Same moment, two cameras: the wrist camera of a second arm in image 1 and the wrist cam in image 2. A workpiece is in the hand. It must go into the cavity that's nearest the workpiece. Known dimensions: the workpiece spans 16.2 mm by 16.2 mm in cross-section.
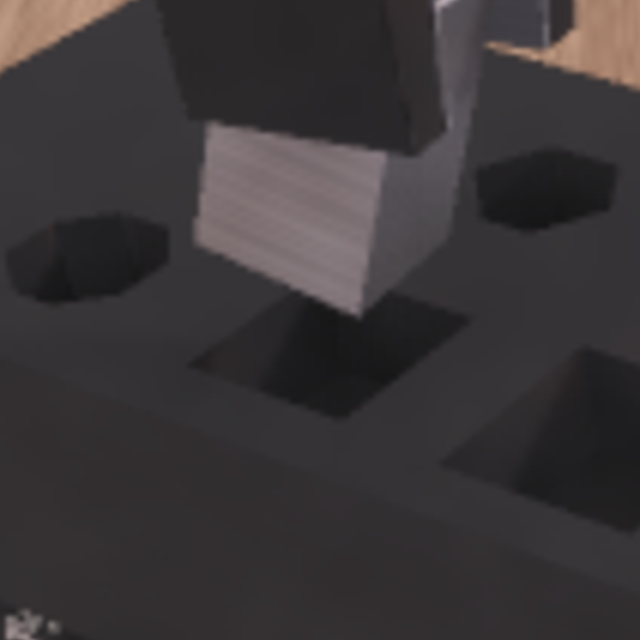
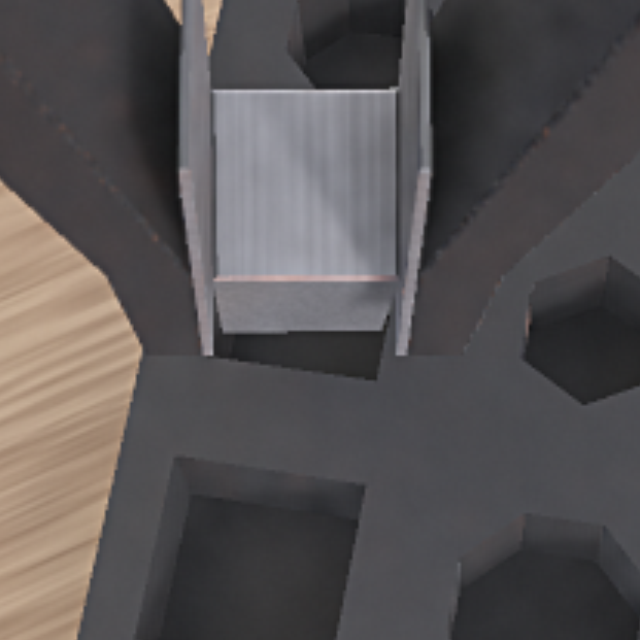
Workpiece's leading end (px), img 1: (323, 244)
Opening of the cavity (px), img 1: (332, 341)
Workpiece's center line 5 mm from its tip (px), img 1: (331, 198)
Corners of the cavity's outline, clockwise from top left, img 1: (185, 365), (323, 268), (475, 318), (341, 421)
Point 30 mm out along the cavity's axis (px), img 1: (270, 50)
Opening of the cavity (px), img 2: (307, 289)
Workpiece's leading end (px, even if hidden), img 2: (301, 251)
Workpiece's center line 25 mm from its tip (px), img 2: (305, 196)
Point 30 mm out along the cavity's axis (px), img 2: (280, 140)
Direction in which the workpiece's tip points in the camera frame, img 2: [-0.02, -0.06, 1.00]
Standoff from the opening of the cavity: 10.7 mm
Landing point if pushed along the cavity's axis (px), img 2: (309, 298)
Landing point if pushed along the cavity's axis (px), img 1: (344, 342)

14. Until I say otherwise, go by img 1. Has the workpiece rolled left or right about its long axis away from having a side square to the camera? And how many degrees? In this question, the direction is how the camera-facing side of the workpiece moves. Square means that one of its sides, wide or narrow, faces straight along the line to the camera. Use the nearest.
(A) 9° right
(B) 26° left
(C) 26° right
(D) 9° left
B

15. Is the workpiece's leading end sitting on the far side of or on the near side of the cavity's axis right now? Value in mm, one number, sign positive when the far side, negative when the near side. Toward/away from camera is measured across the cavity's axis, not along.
-0.5

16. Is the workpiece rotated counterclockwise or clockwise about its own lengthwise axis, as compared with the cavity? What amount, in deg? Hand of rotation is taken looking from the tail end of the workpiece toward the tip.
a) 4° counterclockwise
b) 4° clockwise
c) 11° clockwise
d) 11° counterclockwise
d

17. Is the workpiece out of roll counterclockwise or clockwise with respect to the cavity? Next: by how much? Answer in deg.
Counterclockwise, 11°

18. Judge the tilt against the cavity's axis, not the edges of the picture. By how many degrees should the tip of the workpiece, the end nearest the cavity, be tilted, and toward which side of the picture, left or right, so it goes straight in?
17° to the right

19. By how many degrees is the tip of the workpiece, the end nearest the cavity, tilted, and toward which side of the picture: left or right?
17° to the left
